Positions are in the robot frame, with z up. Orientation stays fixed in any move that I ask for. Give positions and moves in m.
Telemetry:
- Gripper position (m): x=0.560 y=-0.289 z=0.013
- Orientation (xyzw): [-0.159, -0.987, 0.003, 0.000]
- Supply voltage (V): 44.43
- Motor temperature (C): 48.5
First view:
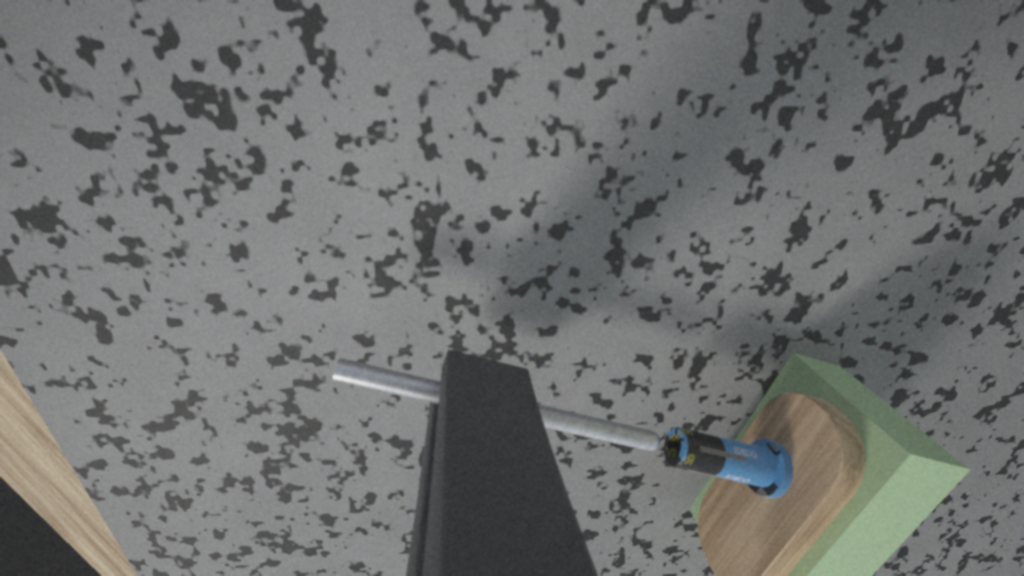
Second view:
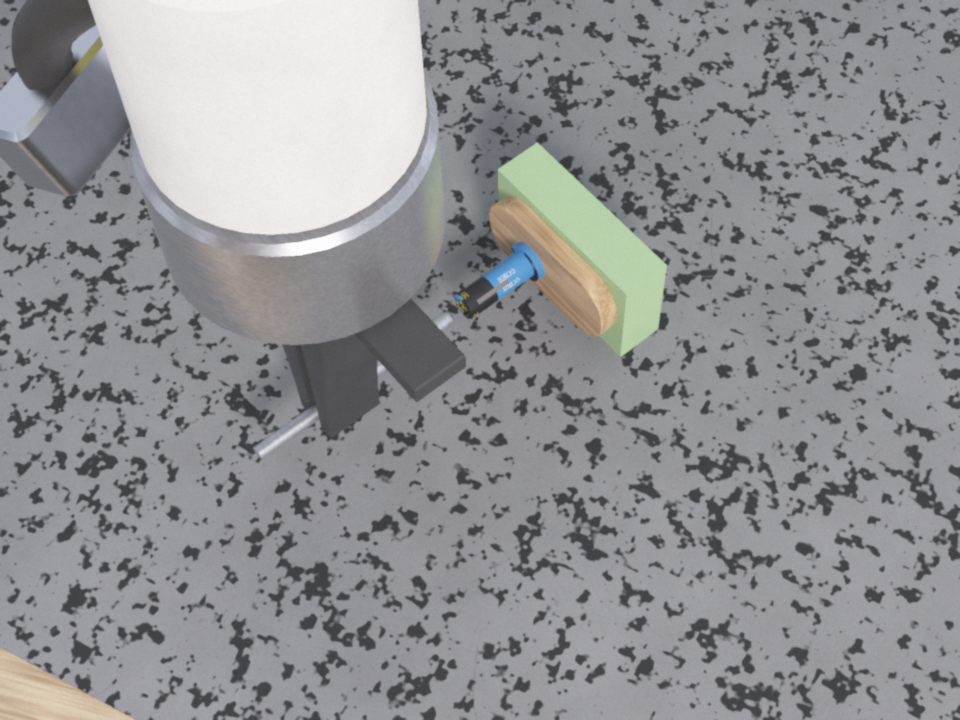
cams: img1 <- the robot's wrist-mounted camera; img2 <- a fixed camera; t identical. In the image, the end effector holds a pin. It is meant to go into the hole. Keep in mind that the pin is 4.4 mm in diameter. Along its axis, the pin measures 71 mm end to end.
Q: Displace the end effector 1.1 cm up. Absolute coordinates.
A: x=0.560 y=-0.289 z=0.024
